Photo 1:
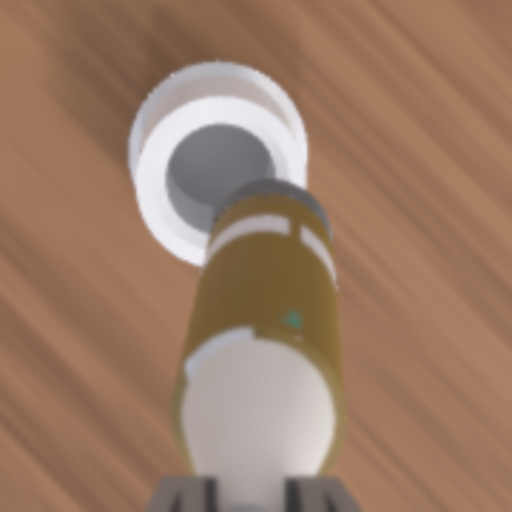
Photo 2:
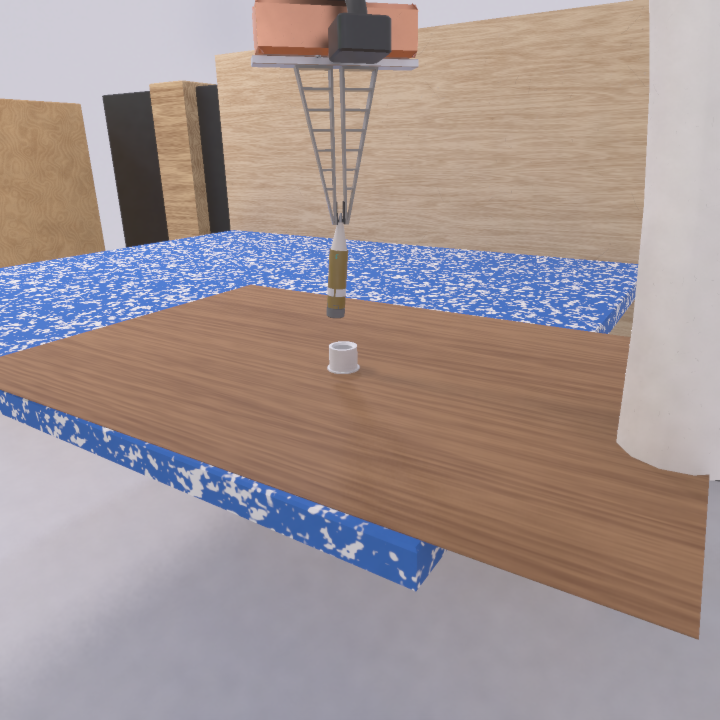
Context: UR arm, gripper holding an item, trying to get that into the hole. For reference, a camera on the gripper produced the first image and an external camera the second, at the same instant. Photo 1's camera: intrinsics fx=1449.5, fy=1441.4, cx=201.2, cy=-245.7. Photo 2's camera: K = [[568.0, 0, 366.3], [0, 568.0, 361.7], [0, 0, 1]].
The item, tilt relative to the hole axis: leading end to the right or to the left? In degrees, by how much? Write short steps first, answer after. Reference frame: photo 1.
Leading end at (271, 238)
50 mm back along its center line: (261, 370)
If it were straight, that would be at (299, 372)
The difference has a component of 38.4 px to the left
At about 9.56 px/mm, that's 38.4 / 9.56 = 4.0 mm
Its rear end leans asin(4.0 / 50) = 5° that way, so its leading end points to the right
Answer: 5 degrees right
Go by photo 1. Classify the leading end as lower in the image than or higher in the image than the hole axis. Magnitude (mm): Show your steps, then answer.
Leading end at (271, 238), hole at (221, 182)
Gap along the axis ≈ 29.3 mm
Pushed straight in, it lands at (260, 186)
Its miss has a component of 4.7 px toward the bottom of the picture
Scale that way ≈ 6.34 px/mm
Offset = 4.7 / 6.34 = 0.7 mm
Answer: 0.7 mm lower
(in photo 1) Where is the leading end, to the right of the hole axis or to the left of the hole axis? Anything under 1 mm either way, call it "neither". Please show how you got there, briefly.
Leading end at (271, 238), hole at (221, 182)
Gap along the axis ≈ 29.3 mm
Pushed straight in, it lands at (260, 186)
Its miss has a component of 39.3 px to the right
Scale that way ≈ 6.28 px/mm
Offset = 39.3 / 6.28 = 6.3 mm
Answer: right
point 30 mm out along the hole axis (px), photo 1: (226, 234)
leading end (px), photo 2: (335, 316)
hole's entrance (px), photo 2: (342, 345)
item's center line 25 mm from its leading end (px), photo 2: (336, 290)
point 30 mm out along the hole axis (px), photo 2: (342, 315)
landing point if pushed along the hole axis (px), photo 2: (336, 346)
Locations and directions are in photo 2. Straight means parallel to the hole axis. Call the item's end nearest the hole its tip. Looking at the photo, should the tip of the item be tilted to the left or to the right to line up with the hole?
To the right.
